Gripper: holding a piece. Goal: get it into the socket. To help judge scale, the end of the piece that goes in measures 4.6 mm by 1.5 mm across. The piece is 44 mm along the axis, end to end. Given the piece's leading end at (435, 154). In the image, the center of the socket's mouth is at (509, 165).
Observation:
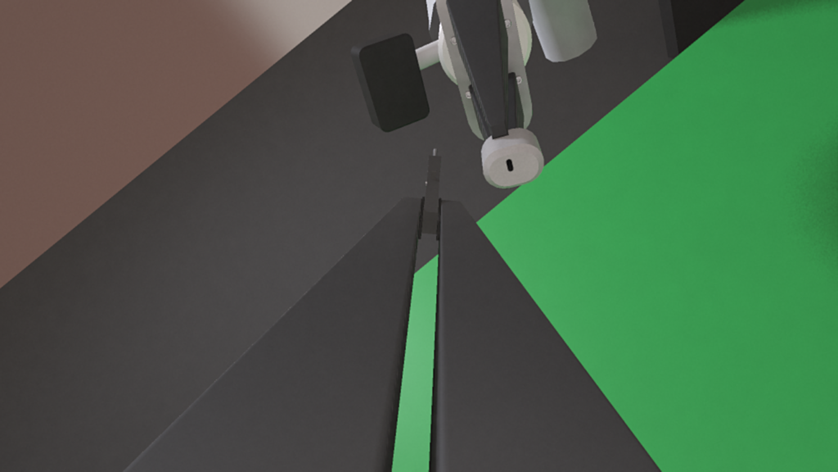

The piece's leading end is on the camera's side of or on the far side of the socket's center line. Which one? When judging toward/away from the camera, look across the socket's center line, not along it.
camera's side

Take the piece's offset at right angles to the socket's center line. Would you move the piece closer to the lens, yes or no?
No

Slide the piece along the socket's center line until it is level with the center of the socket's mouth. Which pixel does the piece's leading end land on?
(435, 153)

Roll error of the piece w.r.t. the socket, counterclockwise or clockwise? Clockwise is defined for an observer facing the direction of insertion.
clockwise

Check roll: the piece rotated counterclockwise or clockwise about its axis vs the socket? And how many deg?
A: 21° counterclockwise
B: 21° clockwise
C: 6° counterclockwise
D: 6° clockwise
B

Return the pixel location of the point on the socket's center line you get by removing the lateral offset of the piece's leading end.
(509, 165)

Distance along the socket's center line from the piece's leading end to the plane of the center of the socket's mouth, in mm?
0.2 mm

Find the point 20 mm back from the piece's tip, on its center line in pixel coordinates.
(433, 181)

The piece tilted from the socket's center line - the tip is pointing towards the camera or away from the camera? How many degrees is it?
0°

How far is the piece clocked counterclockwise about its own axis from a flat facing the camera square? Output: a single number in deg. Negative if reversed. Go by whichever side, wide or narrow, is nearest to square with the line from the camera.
0
